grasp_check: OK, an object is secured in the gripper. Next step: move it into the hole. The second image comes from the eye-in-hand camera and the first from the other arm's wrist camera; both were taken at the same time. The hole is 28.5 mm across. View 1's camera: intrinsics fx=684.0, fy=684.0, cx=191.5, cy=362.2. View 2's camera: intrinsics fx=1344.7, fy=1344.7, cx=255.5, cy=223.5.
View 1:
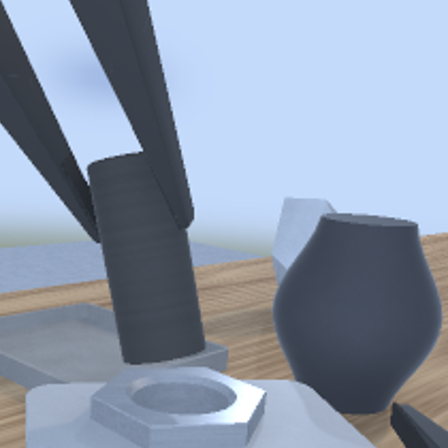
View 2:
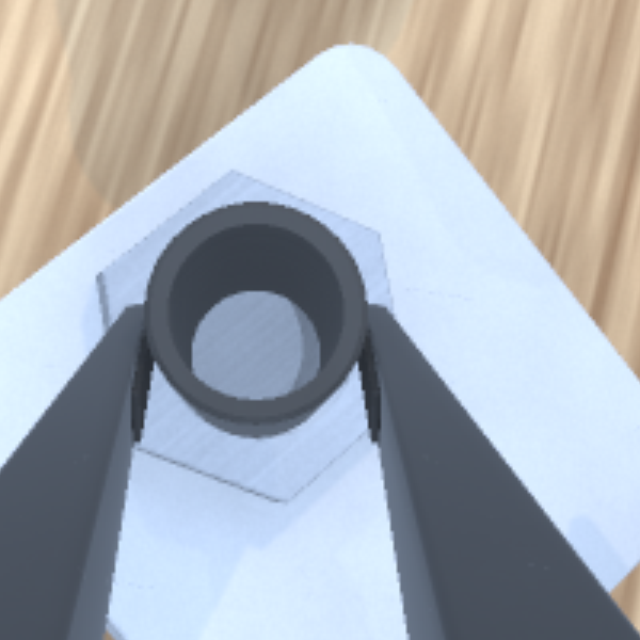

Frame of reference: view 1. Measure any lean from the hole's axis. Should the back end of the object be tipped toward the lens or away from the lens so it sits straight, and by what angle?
Toward the lens, 8°
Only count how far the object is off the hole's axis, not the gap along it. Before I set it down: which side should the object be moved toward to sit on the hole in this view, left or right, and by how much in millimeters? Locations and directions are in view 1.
Right, 5 millimeters
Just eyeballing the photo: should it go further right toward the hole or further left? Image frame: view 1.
It should go further right.
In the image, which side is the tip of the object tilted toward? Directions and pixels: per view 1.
Right
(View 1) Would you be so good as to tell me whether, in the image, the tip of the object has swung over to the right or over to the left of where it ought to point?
It has swung 13° over to the right.
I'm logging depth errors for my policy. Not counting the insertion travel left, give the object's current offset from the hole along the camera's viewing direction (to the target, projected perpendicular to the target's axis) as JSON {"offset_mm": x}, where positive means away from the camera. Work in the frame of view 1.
{"offset_mm": -2}
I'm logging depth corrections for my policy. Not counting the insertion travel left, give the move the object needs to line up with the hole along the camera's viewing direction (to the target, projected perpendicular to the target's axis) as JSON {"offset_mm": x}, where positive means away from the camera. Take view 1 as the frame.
{"offset_mm": 2}
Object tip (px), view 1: (164, 354)
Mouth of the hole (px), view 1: (181, 392)
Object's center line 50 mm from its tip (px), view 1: (132, 174)
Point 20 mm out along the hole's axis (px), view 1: (185, 327)
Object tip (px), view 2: (255, 354)
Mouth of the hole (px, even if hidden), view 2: (260, 333)
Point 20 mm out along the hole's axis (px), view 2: (297, 322)
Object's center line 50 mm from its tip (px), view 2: (255, 315)
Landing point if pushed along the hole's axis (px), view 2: (235, 360)
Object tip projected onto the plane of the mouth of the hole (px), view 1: (162, 394)
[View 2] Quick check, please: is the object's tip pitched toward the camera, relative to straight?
No
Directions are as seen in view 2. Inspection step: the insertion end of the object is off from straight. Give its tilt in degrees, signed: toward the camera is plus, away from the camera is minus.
-15°
